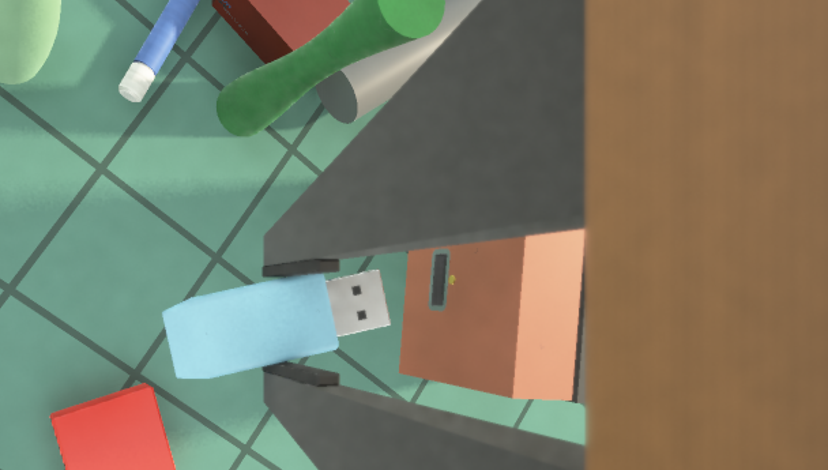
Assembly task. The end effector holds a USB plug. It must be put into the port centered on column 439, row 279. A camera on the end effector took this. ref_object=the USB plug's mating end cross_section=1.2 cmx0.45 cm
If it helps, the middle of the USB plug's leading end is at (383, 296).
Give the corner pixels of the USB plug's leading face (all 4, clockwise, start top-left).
(374, 269), (379, 269), (391, 325), (386, 323)
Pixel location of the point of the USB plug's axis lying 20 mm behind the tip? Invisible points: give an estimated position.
(291, 317)
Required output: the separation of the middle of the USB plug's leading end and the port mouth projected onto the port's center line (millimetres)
20.8
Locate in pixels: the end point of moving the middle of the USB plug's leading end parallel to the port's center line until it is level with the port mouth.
(464, 304)
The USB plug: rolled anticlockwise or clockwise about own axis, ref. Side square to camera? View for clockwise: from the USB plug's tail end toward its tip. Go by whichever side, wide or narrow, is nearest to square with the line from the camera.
clockwise
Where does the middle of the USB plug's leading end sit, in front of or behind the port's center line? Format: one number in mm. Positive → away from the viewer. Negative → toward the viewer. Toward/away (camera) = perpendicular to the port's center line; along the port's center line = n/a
-10.4
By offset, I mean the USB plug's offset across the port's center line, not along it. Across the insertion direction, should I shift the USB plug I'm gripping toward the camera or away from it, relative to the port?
I should shift it away from the camera.
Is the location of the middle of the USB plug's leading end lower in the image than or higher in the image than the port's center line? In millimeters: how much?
5.0 mm lower
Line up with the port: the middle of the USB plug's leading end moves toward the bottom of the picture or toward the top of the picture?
up
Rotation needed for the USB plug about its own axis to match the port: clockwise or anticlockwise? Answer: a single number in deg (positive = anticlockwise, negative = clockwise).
-1.0
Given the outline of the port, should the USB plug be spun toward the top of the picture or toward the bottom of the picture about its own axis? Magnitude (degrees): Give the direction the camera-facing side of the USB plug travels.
1.0° down
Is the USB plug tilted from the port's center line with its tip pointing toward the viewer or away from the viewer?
toward
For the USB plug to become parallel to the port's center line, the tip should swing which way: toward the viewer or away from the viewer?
away
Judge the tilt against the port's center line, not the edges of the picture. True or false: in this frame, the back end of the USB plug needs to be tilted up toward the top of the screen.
True
